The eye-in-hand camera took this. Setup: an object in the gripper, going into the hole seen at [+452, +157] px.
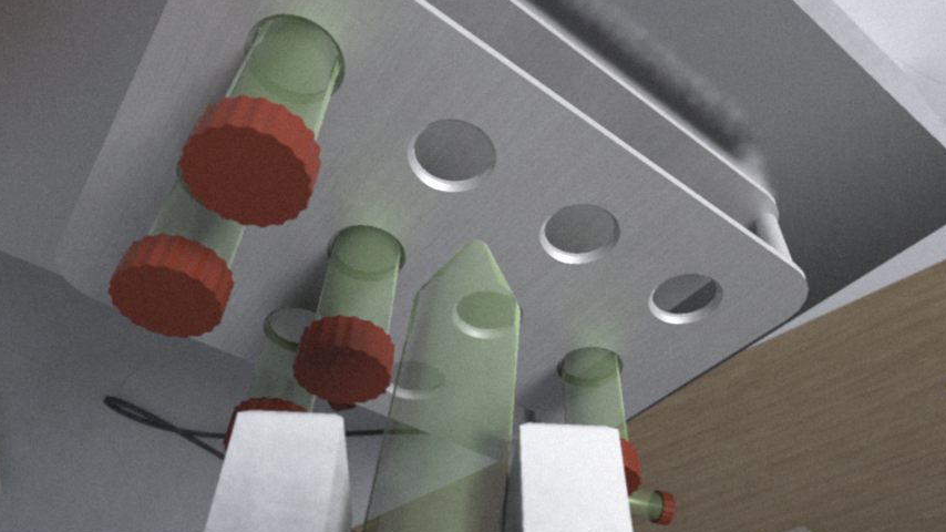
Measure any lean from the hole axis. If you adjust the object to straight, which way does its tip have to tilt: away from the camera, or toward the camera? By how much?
Toward the camera, 2 degrees

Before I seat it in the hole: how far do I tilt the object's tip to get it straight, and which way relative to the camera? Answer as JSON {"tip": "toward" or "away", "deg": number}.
{"tip": "toward", "deg": 2}

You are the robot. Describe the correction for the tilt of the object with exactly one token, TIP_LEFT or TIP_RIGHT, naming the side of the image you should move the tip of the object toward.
TIP_LEFT

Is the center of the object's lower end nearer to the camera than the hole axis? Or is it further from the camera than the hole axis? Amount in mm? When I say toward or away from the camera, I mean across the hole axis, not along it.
nearer, 9.8 mm

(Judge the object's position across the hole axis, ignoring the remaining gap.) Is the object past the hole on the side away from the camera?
No

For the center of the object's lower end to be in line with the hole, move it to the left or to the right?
left

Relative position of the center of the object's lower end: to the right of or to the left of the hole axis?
right

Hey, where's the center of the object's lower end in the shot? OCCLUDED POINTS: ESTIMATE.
(475, 248)

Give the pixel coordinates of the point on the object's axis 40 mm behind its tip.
(436, 512)

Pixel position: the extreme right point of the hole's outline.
(491, 160)

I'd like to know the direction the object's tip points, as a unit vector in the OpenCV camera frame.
[0.06, -0.69, 0.72]

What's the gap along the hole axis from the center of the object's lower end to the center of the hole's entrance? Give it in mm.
33.9 mm

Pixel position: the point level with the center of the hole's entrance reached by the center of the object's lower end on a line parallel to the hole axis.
(482, 113)

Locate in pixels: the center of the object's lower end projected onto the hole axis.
(439, 293)

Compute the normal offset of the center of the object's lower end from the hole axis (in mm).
10.9 mm
